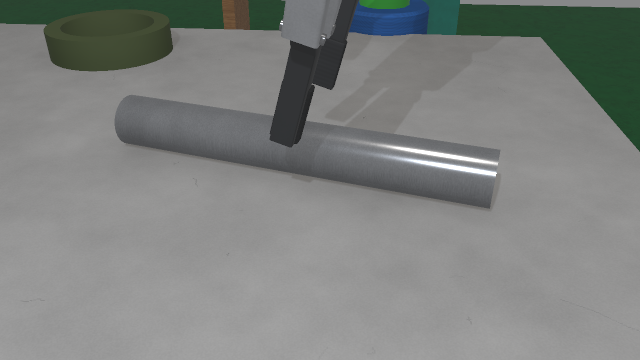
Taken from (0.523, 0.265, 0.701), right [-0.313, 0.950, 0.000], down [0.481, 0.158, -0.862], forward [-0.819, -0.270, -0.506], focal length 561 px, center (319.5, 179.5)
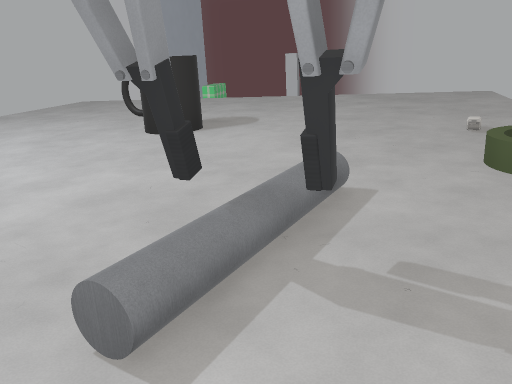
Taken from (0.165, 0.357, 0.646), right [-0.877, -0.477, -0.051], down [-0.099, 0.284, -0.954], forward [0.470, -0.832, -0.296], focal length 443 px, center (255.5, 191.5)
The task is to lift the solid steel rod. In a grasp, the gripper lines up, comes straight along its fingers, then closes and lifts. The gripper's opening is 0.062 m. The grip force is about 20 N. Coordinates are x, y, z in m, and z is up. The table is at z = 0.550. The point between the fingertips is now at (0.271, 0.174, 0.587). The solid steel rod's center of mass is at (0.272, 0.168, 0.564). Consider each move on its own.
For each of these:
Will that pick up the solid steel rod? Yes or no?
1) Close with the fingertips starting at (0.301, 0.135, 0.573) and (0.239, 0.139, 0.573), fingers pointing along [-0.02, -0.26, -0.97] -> No
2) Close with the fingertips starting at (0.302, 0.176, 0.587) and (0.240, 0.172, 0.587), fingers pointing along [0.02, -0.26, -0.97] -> No
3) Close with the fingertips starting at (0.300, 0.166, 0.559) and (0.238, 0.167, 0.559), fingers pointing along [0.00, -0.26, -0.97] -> Yes
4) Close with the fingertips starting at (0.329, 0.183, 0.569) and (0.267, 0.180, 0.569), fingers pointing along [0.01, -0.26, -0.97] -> No
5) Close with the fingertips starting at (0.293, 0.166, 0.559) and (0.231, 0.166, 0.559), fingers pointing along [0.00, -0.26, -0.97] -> Yes
